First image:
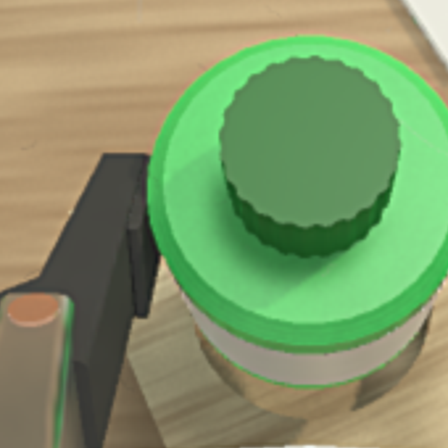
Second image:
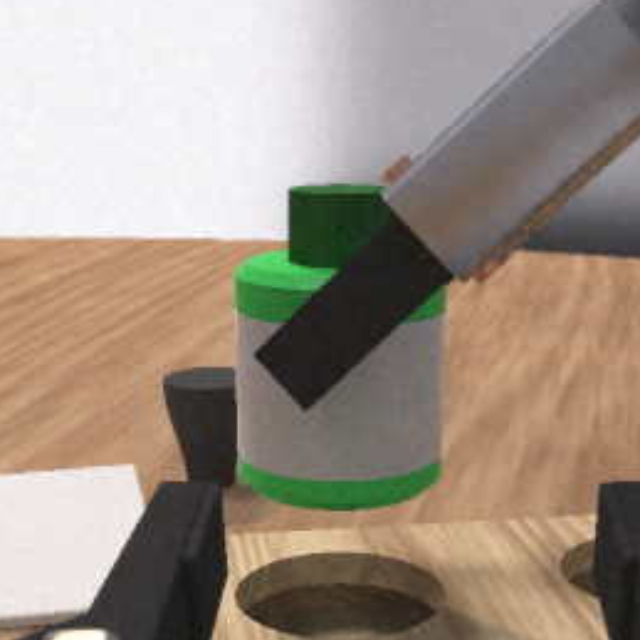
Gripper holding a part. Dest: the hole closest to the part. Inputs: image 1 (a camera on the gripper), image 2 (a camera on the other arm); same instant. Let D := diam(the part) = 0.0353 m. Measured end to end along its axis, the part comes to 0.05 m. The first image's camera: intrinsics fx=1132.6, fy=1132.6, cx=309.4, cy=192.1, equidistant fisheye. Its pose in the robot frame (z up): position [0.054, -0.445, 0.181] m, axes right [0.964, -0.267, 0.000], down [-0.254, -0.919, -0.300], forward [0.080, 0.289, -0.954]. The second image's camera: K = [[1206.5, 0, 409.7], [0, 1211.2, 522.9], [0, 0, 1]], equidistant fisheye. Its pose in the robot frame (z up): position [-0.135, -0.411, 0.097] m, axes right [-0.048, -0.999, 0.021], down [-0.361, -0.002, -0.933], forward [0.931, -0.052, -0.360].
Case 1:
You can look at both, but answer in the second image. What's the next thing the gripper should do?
It's lined up and straight, so push it straight in.
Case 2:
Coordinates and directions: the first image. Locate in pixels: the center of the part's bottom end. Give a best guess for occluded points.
[309, 264]
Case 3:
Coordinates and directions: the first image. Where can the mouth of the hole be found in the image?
[311, 297]
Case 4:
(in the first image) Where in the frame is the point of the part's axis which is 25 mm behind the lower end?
[309, 213]
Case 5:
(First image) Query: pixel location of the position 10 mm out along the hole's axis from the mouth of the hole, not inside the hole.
[311, 283]
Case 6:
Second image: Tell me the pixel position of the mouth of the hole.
[340, 592]
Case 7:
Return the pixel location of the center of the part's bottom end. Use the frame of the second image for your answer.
[339, 479]
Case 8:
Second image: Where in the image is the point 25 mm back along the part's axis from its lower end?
[340, 338]
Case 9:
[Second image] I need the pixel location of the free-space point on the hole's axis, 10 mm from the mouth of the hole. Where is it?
[340, 541]
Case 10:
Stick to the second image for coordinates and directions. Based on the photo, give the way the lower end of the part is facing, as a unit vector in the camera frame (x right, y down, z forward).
[-0.02, 0.93, 0.36]
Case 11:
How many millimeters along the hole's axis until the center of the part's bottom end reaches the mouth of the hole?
22 mm
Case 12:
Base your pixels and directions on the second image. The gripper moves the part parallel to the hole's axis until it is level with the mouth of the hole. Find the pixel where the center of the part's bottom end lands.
[339, 593]
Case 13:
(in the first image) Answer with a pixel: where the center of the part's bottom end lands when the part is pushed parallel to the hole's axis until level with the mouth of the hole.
[309, 297]
